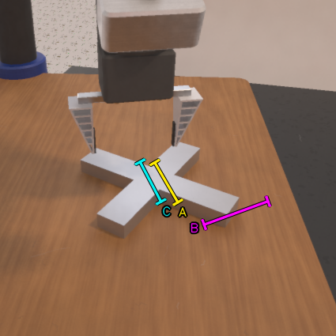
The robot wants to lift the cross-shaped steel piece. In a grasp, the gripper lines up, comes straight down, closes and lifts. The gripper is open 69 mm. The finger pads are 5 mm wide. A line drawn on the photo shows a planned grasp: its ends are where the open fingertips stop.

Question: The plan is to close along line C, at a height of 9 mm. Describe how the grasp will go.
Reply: It's held firmly, and lifts cleanly.
